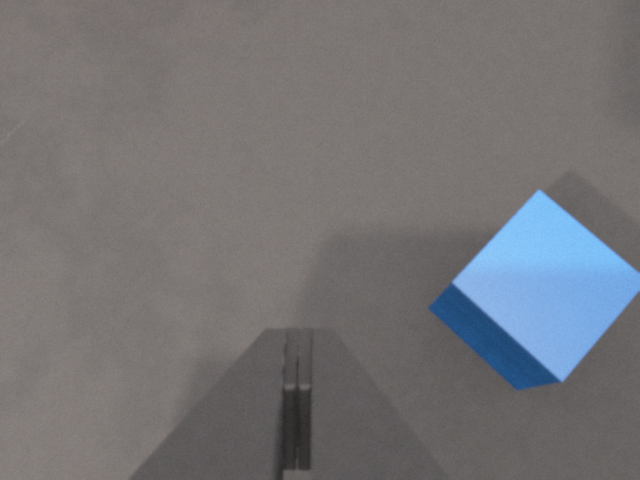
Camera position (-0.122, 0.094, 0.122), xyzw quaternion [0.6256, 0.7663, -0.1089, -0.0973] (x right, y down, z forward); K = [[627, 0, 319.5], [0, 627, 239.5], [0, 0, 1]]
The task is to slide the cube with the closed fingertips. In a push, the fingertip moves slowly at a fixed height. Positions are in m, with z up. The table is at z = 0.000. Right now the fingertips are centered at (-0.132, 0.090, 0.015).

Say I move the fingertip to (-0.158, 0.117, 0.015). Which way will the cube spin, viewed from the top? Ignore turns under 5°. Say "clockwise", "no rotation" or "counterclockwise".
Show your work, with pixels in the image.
The push goes from (299, 365) to (477, 251).
In the image, it goes mostly right.
The center of mass is at (527, 295). Projected to the push's height, it's at (533, 291).
The push's line passes above the center of mass.
Pushing right, above the center of mass, turns it clockwise.
Answer: clockwise
